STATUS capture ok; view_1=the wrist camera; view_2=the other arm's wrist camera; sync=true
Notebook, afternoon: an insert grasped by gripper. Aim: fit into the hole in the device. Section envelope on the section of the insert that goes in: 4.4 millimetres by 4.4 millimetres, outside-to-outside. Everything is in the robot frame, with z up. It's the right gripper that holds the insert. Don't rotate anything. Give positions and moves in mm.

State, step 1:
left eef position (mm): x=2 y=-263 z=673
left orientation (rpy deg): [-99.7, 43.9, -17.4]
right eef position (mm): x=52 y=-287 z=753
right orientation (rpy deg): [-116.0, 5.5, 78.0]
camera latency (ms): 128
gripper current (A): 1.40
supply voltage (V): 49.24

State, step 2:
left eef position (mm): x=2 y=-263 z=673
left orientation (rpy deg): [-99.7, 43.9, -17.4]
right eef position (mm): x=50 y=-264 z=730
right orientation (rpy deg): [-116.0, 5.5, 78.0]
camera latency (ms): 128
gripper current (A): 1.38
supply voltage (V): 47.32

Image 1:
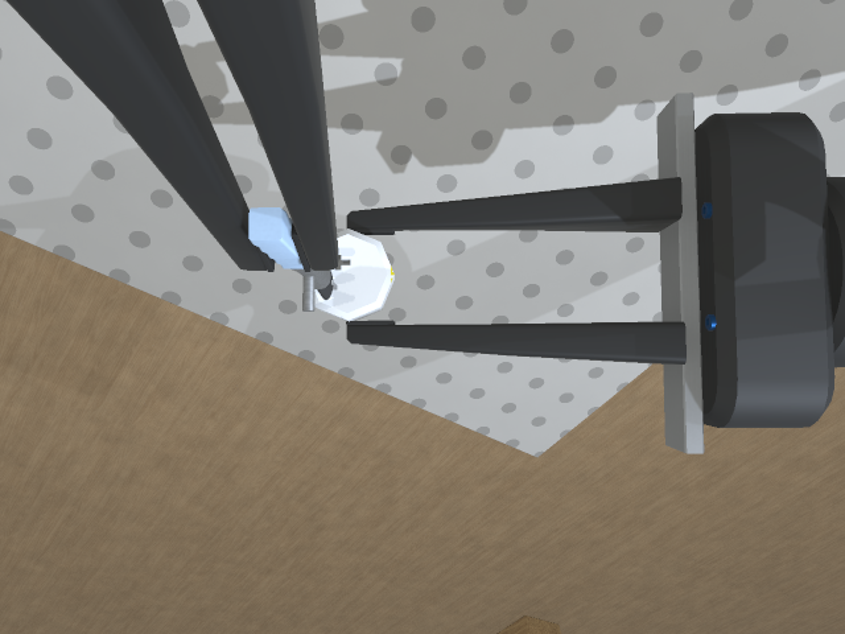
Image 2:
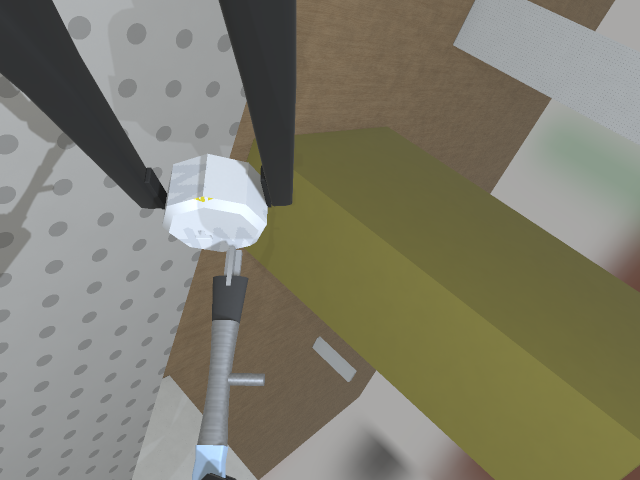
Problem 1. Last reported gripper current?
1.38 A
